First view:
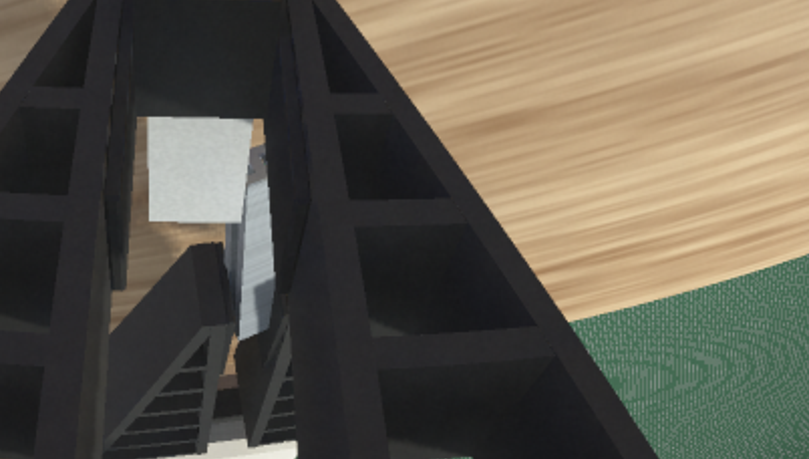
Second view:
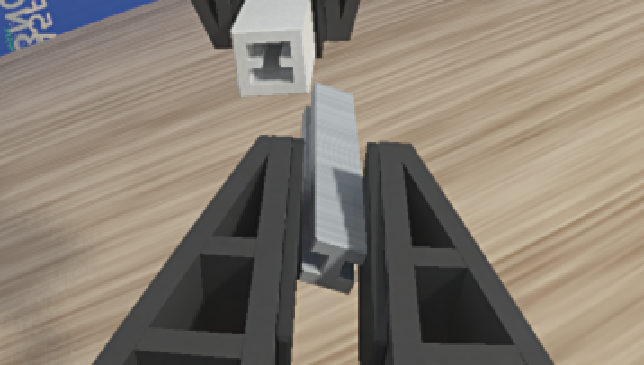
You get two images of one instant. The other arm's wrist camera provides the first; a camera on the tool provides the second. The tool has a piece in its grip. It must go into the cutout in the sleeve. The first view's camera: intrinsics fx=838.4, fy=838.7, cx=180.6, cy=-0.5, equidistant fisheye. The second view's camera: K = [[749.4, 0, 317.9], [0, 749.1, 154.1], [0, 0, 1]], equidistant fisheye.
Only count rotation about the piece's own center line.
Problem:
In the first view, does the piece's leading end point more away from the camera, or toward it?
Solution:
Toward

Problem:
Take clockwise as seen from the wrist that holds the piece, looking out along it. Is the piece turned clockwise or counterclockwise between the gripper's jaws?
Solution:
Clockwise

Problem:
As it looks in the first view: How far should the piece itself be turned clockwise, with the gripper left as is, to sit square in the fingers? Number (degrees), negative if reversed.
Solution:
17

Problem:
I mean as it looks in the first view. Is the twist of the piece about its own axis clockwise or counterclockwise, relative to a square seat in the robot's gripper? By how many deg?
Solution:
Counterclockwise, 17 degrees
